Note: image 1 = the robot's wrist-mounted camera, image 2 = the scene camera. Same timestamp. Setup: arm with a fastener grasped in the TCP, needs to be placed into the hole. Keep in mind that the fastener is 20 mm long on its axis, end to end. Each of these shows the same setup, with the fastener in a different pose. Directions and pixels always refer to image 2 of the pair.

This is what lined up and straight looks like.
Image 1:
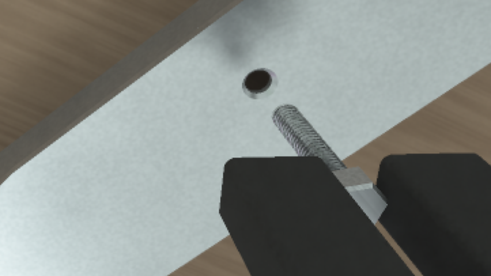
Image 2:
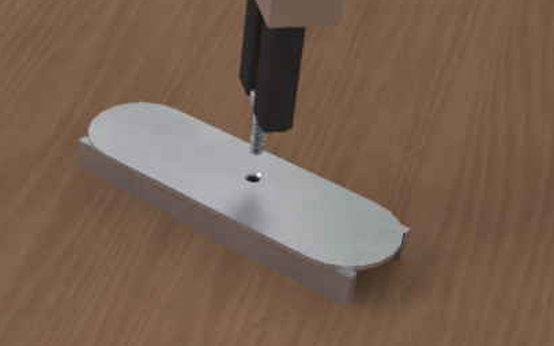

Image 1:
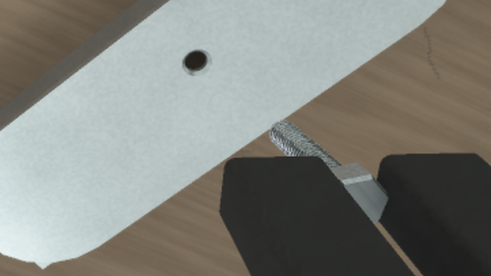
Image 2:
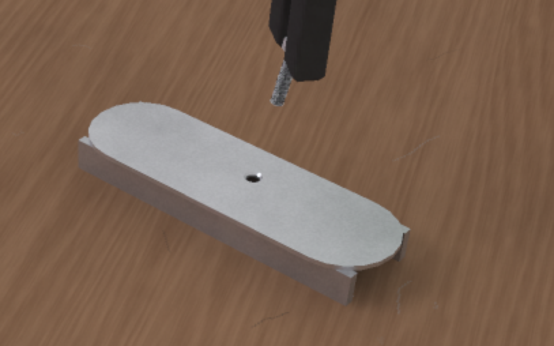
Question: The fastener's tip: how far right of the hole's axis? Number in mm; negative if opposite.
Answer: 4

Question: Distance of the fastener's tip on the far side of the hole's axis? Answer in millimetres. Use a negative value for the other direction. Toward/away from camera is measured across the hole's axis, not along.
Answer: -2
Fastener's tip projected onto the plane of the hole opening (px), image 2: (266,182)

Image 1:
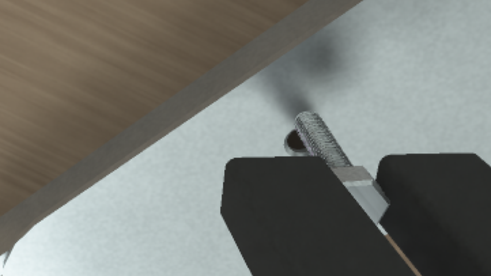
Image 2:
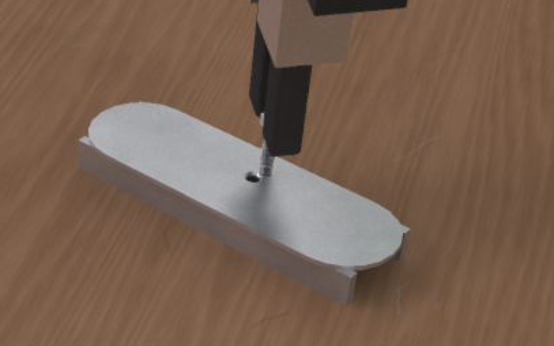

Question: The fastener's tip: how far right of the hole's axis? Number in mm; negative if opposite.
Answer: 3

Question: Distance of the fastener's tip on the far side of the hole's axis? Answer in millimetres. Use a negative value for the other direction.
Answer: 1
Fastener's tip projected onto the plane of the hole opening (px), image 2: (265,176)

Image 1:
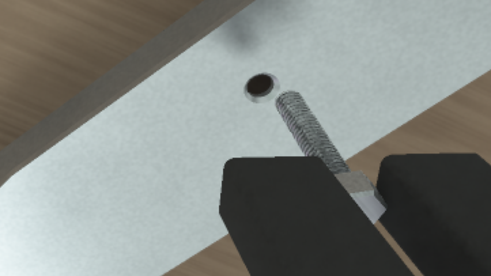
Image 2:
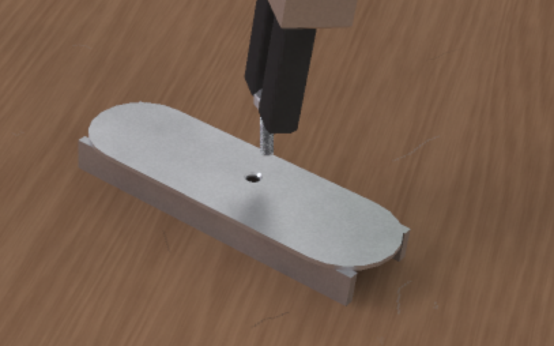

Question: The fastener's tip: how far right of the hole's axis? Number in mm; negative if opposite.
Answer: 3

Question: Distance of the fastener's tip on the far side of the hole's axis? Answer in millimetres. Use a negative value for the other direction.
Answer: 1
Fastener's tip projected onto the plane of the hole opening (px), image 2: (264,176)

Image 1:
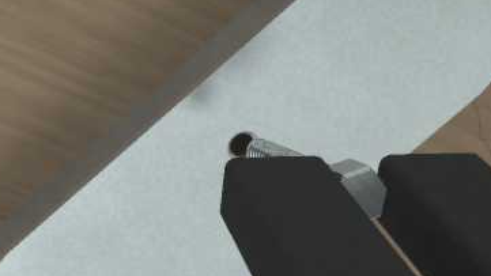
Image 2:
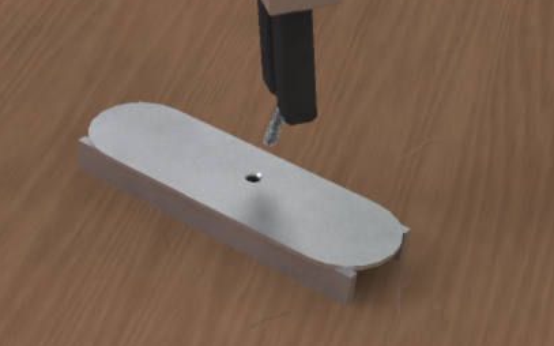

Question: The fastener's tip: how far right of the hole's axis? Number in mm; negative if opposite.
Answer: 3

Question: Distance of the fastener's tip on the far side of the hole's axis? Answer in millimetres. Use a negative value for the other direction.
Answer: 4
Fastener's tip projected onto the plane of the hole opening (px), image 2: (265,170)
